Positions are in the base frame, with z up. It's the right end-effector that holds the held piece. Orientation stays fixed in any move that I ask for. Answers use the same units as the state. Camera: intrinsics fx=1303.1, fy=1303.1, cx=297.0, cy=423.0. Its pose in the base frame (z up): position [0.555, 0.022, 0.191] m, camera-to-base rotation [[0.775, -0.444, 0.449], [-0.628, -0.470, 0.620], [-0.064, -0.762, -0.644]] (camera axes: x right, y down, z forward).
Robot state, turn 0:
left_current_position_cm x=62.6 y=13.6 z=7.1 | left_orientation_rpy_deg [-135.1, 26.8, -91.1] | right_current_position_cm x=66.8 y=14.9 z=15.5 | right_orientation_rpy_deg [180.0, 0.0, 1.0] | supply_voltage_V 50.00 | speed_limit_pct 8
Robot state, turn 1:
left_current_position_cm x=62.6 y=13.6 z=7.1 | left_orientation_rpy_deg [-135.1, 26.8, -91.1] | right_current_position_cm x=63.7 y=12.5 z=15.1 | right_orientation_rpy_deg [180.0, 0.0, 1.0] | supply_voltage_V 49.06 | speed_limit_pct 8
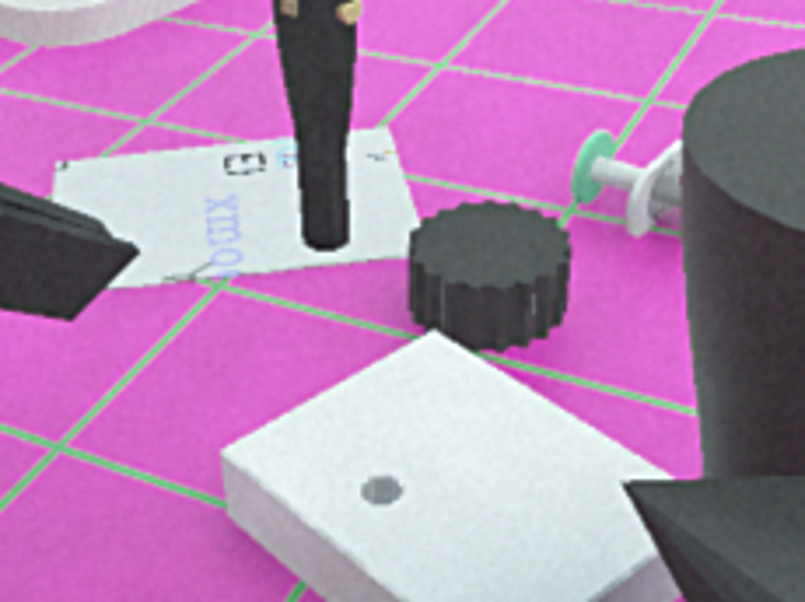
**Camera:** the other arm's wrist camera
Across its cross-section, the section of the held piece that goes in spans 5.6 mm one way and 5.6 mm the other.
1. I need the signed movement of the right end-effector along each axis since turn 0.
x=-3.1 y=-2.4 z=-0.4

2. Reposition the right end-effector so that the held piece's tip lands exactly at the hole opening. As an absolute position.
x=64.4 y=12.5 z=10.5

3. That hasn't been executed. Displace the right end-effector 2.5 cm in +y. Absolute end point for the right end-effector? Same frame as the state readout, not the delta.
x=63.7 y=15.0 z=15.1

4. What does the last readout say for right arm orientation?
[180.0, 0.0, 1.0]
